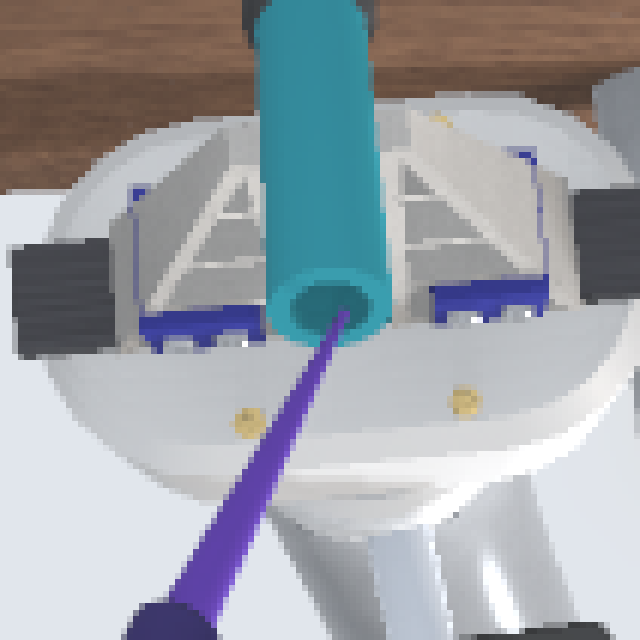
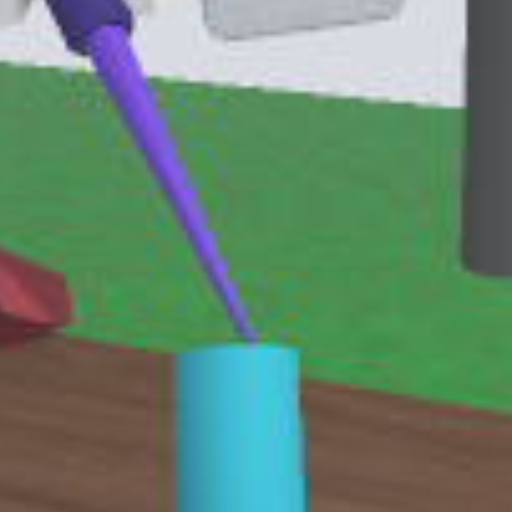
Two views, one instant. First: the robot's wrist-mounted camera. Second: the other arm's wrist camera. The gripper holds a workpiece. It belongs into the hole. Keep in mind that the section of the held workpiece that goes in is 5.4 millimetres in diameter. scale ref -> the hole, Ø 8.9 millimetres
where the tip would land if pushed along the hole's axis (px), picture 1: (344, 299)
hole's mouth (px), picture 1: (330, 309)
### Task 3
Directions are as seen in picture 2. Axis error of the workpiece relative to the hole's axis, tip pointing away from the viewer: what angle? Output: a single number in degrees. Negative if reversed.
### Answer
-10
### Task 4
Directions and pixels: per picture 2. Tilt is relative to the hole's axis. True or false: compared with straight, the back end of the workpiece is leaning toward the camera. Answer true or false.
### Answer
false
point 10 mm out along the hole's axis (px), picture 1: (335, 384)
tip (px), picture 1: (345, 312)
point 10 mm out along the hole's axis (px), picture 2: (232, 266)
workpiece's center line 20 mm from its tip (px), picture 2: (178, 192)
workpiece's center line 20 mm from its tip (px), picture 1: (275, 447)
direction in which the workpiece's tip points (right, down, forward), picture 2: [0.44, 0.85, -0.29]
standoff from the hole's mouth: 2 mm
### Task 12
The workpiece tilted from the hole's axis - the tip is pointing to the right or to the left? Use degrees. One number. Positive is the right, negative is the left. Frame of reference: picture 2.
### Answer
22
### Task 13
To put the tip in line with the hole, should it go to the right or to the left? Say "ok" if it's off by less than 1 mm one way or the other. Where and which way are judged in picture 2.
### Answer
left
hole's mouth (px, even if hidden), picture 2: (235, 355)
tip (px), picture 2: (249, 341)
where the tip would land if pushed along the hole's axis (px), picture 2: (250, 357)
